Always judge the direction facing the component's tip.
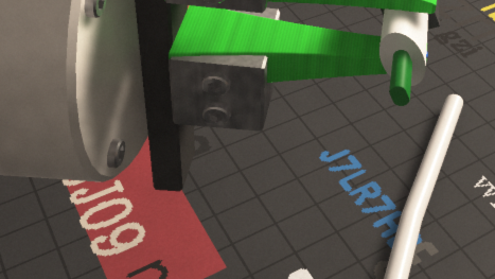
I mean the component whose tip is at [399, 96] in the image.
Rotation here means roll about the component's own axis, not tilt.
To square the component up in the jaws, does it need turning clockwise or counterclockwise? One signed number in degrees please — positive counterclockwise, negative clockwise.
-25
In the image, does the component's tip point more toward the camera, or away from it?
toward
